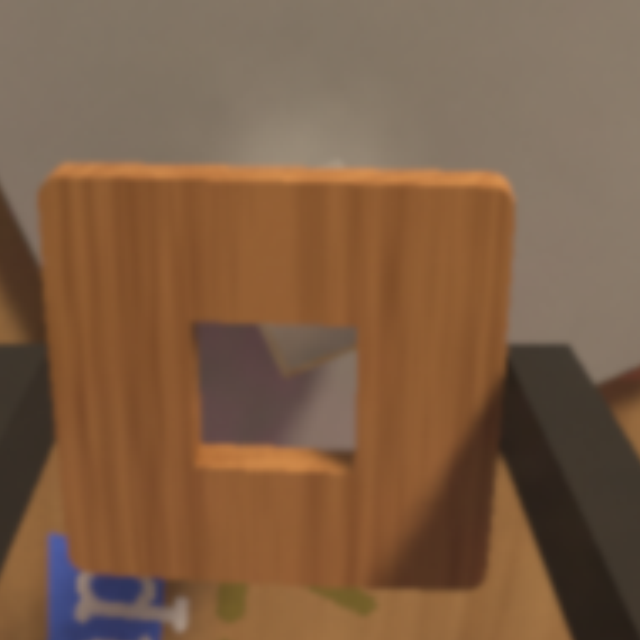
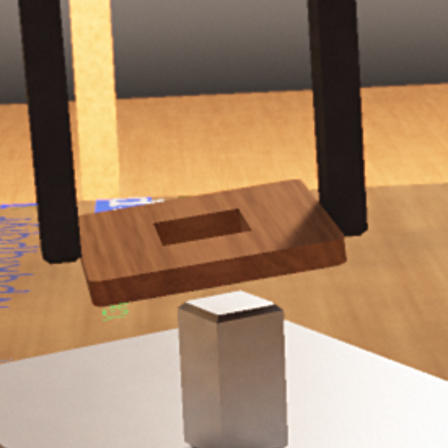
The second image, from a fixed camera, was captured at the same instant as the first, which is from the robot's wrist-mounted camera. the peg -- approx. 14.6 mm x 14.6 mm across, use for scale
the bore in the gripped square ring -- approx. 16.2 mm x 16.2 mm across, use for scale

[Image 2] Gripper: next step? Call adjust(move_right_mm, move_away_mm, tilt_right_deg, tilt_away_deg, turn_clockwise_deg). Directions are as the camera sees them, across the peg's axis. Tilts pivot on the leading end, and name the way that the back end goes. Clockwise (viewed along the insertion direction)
adjust(4.2, 4.6, 5, 3, -23)
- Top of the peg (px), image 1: (319, 303)
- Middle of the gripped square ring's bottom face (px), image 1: (277, 378)
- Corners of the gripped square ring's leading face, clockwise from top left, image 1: (48, 161), (512, 172), (483, 566), (79, 548)
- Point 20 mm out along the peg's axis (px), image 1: (328, 376)
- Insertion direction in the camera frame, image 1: [-0.02, -0.29, 0.96]
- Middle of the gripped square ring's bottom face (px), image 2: (205, 251)
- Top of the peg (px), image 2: (229, 302)
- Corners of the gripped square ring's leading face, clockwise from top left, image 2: (75, 240), (302, 201), (349, 264), (93, 309)
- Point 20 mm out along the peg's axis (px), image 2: (225, 197)
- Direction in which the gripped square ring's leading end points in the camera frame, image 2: [0.13, 0.94, 0.33]
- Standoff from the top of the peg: 11.1 mm
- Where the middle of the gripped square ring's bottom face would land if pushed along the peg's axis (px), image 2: (207, 310)
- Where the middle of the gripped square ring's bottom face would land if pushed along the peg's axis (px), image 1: (276, 337)
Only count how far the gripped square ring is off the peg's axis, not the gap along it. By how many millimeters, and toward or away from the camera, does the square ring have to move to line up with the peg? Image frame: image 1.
3.7 mm toward the camera.
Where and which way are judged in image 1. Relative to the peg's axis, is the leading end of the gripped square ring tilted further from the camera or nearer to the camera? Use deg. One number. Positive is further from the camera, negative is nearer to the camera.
-2
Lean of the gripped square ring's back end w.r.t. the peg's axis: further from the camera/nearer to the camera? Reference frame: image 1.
Further
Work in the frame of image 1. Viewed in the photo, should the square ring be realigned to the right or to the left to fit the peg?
Right
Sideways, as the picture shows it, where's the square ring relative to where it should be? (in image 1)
Too far left
